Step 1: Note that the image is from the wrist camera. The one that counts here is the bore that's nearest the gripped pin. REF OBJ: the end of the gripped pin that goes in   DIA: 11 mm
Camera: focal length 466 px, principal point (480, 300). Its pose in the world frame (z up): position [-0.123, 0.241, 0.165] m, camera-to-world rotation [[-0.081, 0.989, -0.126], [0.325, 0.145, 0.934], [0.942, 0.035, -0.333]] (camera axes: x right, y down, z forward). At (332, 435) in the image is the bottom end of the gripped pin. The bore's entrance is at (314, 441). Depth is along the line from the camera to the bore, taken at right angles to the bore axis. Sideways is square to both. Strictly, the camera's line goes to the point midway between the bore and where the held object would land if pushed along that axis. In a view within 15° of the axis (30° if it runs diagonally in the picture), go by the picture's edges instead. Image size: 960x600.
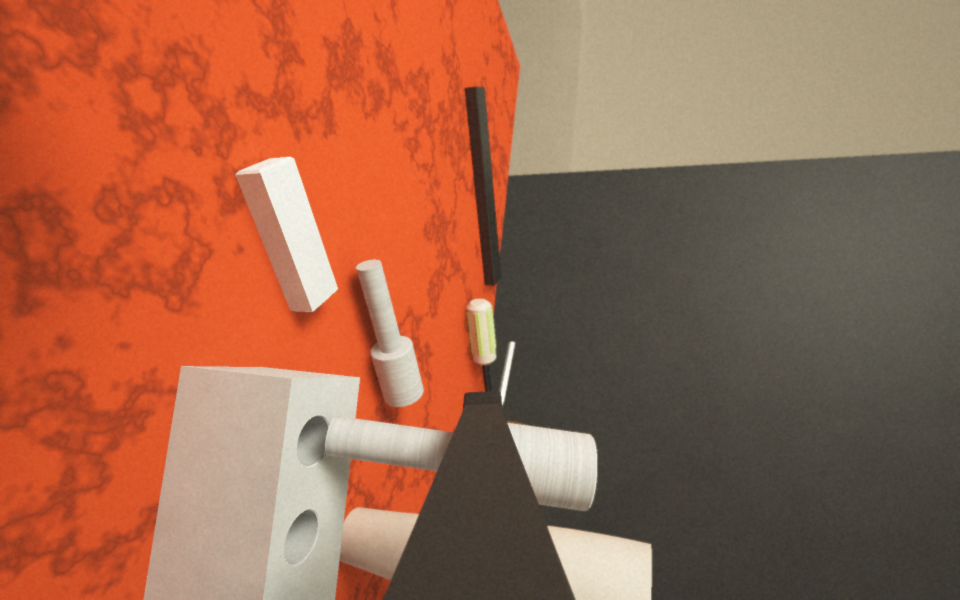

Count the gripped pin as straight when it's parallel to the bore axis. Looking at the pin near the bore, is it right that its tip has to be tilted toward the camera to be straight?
No

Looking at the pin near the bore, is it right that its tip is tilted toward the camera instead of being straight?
Yes

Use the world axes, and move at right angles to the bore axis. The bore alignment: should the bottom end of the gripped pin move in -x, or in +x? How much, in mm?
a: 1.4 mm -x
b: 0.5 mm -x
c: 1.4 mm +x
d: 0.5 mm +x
c

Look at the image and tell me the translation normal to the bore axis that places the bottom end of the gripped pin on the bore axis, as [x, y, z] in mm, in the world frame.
[1.4, -4.0, 0.0]

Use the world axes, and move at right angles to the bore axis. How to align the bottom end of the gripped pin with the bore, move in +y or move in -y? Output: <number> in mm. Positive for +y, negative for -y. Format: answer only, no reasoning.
-4.0

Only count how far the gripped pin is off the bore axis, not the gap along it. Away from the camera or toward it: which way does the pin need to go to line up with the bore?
toward

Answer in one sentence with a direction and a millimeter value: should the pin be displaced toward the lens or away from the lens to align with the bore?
It should be displaced 3.6 mm toward the lens.

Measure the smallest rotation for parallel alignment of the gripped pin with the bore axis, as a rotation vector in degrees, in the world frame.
[18, -3, 0]

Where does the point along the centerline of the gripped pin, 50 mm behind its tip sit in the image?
(505, 460)

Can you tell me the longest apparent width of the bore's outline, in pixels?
51 px

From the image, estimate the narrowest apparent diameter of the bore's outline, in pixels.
29 px

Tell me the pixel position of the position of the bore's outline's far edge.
(328, 443)

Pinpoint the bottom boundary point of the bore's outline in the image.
(308, 466)

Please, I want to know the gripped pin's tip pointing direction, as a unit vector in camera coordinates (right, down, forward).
[-0.99, -0.13, 0.03]

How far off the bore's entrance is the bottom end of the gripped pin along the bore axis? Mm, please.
2.9 mm

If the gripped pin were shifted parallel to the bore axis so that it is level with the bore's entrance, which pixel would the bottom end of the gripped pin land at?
(324, 434)
